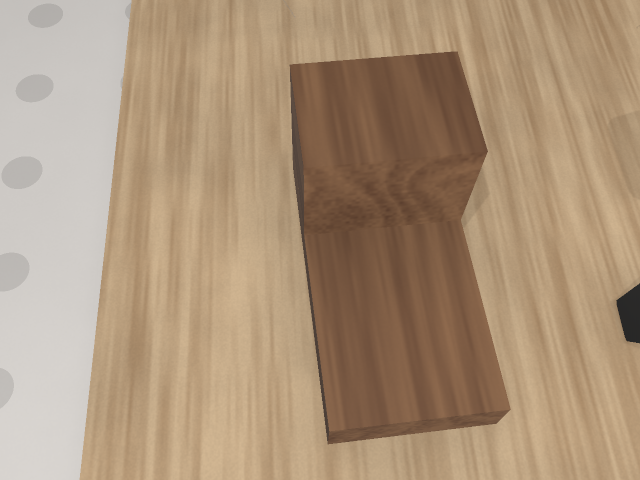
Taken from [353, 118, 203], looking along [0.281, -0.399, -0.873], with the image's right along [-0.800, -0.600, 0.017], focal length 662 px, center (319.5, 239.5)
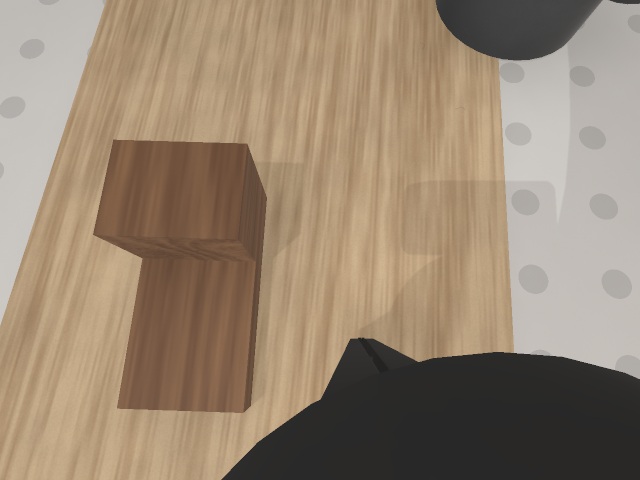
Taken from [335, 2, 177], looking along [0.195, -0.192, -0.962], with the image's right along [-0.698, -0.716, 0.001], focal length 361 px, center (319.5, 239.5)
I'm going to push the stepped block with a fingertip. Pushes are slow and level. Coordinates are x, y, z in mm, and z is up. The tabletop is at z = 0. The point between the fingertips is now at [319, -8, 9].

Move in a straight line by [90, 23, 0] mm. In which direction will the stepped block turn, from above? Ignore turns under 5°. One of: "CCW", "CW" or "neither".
neither
